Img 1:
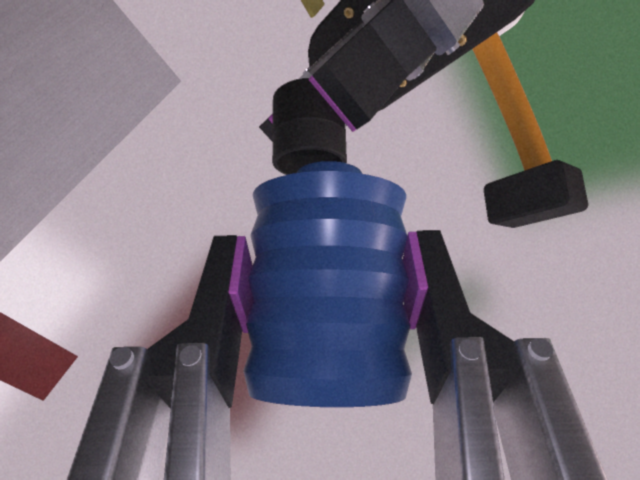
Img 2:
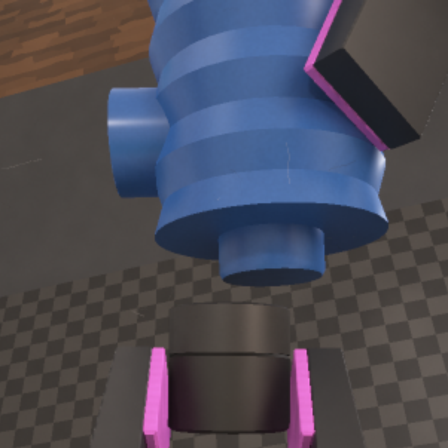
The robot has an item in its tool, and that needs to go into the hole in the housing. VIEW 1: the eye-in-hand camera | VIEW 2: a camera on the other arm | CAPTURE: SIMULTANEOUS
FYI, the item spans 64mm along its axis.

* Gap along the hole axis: 6 mm
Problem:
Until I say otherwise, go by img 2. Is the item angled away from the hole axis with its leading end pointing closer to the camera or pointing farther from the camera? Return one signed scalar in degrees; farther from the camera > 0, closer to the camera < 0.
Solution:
-1
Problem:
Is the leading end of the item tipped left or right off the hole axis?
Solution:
Right
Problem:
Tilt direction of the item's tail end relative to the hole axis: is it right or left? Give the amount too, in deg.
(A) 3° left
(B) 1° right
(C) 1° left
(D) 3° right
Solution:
A
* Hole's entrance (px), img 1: [309, 164]
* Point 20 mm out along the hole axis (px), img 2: [230, 211]
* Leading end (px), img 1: [329, 174]
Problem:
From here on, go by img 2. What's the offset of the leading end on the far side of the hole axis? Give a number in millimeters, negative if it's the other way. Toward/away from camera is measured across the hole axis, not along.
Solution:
-1
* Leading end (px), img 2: [272, 278]
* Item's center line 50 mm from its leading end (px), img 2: [262, 34]
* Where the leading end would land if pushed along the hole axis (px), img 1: [328, 155]
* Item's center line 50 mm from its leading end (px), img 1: [327, 342]
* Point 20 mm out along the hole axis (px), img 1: [310, 223]
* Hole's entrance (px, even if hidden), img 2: [229, 309]
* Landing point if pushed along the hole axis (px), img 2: [272, 308]
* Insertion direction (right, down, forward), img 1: [-0.02, -0.97, 0.25]
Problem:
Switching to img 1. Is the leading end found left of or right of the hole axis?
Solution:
Right
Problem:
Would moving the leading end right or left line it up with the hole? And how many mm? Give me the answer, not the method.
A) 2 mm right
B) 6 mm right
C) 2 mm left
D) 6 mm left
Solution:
D
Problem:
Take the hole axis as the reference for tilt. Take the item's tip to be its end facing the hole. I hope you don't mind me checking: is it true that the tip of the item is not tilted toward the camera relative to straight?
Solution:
No
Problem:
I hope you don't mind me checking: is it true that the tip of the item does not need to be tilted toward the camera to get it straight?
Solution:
Yes
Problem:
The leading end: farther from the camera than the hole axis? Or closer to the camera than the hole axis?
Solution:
Closer
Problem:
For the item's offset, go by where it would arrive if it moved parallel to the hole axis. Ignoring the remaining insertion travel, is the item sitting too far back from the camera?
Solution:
No.
